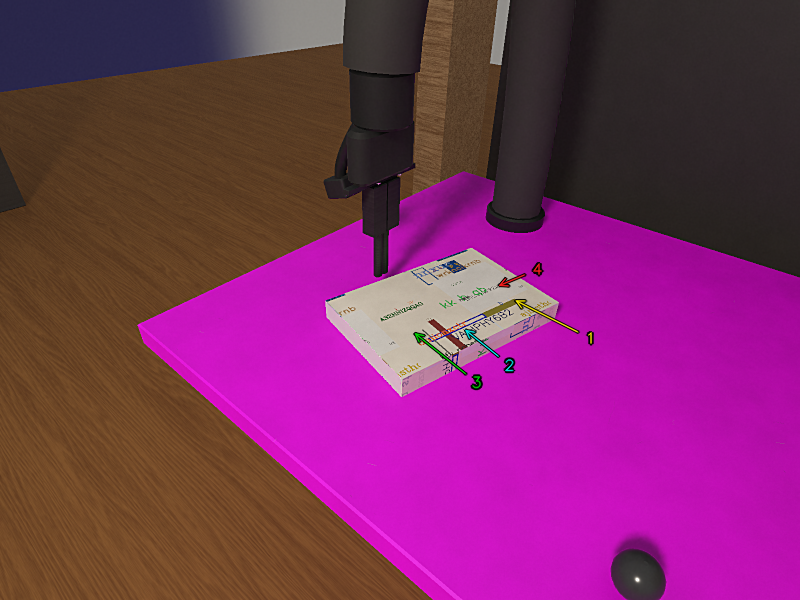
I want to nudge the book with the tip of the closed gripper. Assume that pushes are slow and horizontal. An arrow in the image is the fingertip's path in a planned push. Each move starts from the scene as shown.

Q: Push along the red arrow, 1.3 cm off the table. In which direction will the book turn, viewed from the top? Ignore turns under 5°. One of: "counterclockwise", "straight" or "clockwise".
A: straight

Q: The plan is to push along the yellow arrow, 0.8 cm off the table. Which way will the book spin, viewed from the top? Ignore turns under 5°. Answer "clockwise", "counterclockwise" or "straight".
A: counterclockwise
